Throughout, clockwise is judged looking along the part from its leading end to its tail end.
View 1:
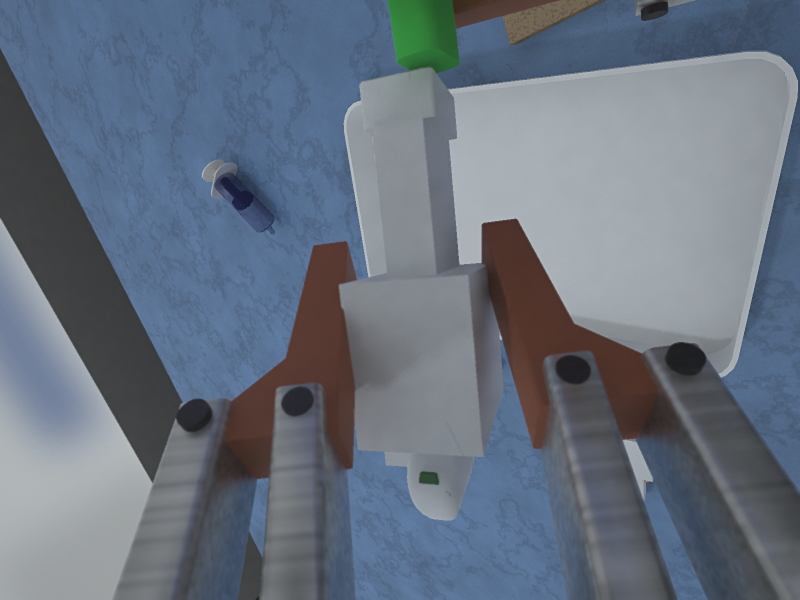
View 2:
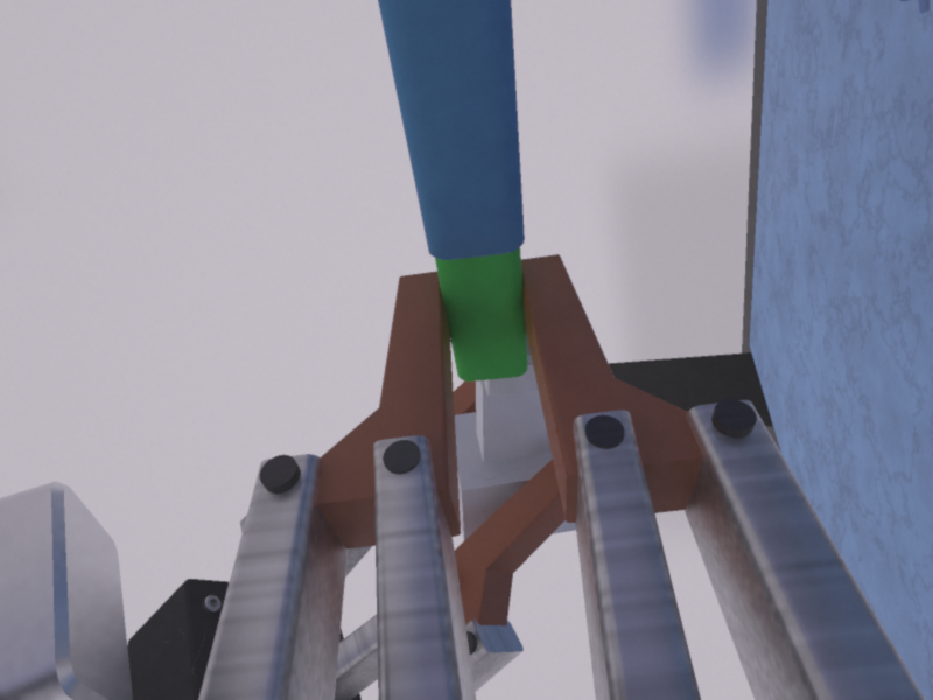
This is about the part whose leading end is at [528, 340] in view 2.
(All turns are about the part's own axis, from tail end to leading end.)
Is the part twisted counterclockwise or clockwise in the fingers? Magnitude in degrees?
clockwise, 16°
